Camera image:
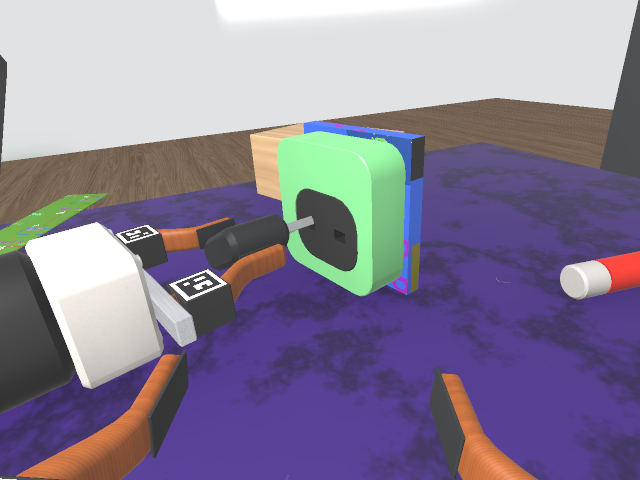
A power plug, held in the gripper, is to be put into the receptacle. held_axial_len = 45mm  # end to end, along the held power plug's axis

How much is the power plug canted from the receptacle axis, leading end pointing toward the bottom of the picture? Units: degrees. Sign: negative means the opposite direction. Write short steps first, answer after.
Leading end at [300, 225]
30 mm back along its center line: [247, 242]
If it were straight, that would be at [248, 243]
The difference has a component of 1.2 px toward the top of the picture
At about 2.13 px/mm, that's 1.2 / 2.13 = 0.6 mm
Its tail end leans asin(0.6 / 30) = 1° that way, so its leading end points toward the bottom of the picture
Answer: 1

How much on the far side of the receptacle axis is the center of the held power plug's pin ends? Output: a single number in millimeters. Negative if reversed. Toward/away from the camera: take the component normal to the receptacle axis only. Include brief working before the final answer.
Leading end at [300, 225], receptacle at [324, 229]
Gap along the axis ≈ 0.7 mm
Pushed straight in, it lands at [301, 224]
Its miss has a component of 19.5 px to the far side
Scale that way ≈ 1.1 px/mm
Offset = 19.5 / 1.1 = 17.7 mm
Answer: 17.7

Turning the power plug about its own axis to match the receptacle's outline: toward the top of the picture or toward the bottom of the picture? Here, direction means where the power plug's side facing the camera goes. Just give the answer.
Down

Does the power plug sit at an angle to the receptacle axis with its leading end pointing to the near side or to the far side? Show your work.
If it were straight, the power plug would be seen about 59° from end-on
It's seen about 61° from end-on
Its tail end leans 61 - 59 = 2° to the far side, so its leading end points to the near side
Answer: Near side

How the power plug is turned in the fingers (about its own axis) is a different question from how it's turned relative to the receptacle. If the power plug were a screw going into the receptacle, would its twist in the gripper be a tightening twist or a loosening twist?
It would be a loosening twist of 28 degrees.

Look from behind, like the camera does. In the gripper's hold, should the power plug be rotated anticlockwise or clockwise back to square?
It should be rotated clockwise by 28 degrees.
